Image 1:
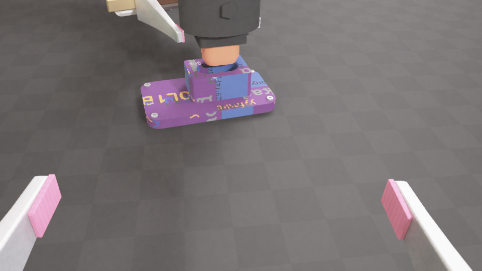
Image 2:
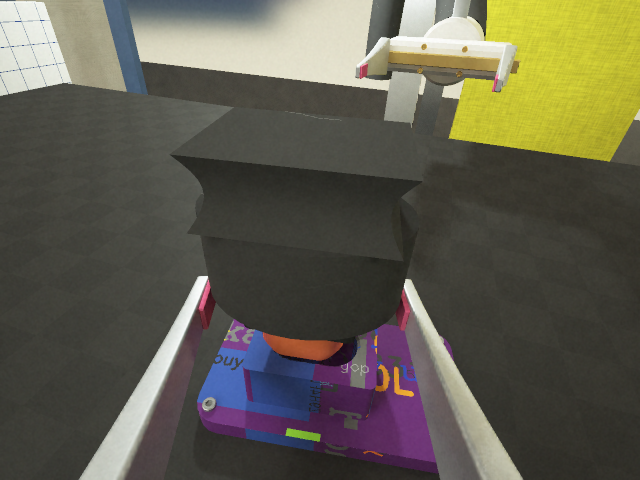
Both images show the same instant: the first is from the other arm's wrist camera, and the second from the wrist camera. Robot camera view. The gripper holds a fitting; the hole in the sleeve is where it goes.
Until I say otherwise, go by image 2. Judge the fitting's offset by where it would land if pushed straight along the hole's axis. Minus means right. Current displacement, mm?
4.2 mm

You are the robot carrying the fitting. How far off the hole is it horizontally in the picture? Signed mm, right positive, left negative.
-4.2 mm

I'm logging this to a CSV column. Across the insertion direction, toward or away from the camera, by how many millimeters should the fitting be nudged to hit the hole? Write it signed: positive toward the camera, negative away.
-3.0

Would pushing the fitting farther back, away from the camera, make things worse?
No

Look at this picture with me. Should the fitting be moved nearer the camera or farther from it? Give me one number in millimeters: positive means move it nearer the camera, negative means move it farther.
-3.0 mm

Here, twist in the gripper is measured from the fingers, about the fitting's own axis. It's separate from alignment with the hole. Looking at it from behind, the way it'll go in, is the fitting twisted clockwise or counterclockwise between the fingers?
clockwise

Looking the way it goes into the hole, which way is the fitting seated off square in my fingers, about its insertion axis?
Clockwise

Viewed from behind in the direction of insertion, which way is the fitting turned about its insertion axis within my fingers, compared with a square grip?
Clockwise
